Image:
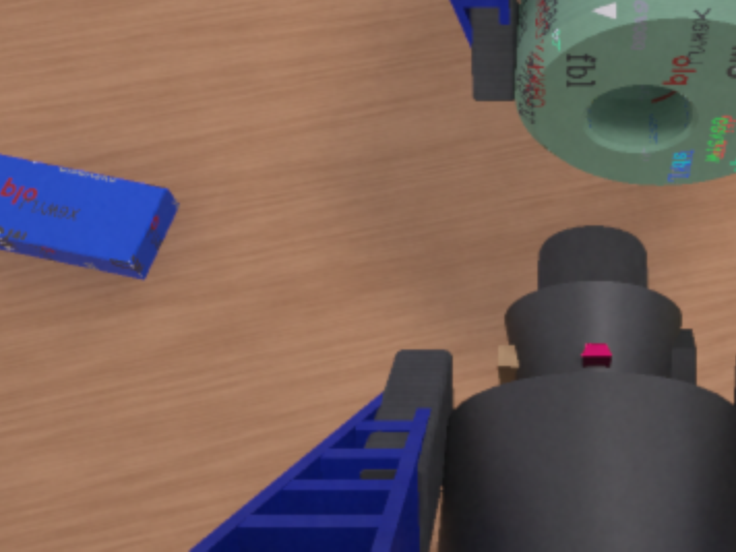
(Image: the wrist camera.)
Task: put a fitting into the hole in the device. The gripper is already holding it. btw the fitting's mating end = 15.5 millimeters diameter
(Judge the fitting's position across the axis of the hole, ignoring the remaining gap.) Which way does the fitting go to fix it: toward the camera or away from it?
Away from the camera, 7.0 mm.
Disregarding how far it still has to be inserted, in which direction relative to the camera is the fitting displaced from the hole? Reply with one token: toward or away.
toward
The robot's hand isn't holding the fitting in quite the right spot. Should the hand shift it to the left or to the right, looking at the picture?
It should shift it to the right.
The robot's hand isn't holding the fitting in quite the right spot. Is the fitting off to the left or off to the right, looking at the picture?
It's off to the left.
